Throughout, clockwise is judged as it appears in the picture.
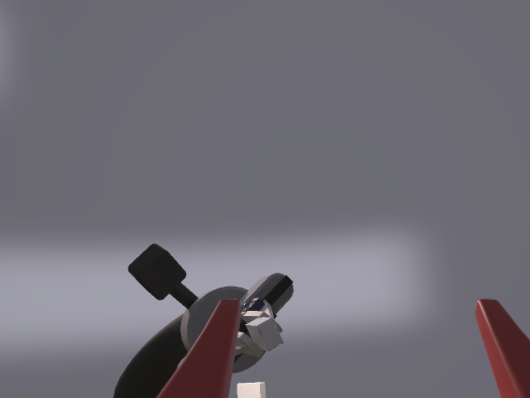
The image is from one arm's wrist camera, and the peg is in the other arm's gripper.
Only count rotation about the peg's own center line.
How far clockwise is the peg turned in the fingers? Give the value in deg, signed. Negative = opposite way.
19
